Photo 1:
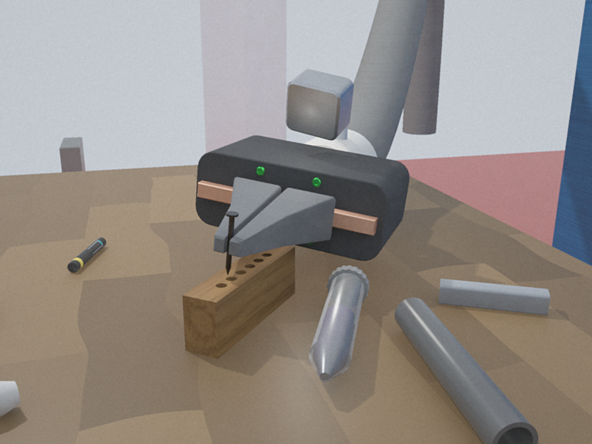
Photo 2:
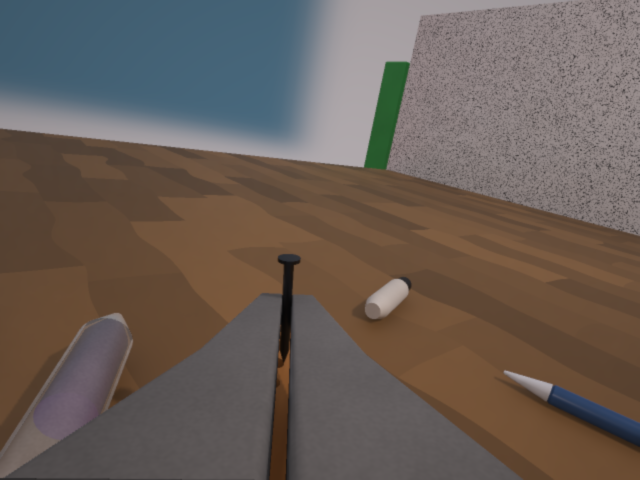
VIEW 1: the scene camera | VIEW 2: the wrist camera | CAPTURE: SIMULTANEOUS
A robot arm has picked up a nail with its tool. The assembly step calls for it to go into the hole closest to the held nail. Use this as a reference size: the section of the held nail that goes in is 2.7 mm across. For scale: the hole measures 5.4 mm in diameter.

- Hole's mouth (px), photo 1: (231, 278)
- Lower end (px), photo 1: (227, 274)
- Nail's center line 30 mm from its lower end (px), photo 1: (232, 215)
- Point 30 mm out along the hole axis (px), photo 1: (229, 218)
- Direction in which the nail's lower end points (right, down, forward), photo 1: [-0.10, 0.94, 0.33]
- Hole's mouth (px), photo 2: (274, 362)
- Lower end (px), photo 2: (283, 362)
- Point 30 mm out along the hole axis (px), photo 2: (291, 263)
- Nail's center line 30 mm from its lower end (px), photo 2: (289, 261)
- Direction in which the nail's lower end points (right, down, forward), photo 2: [-0.07, 0.96, 0.29]
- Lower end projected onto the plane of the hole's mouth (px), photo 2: (283, 365)
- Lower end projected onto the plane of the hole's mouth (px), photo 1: (227, 277)
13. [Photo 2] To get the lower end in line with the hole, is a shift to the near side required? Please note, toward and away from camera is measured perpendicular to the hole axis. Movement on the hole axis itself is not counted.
No
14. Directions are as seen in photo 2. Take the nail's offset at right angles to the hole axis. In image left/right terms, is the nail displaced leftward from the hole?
No
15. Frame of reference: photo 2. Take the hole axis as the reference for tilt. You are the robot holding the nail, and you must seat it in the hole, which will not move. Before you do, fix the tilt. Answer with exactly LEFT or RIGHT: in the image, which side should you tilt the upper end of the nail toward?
RIGHT
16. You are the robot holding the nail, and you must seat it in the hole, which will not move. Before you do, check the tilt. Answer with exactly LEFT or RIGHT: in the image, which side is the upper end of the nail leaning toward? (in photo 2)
LEFT
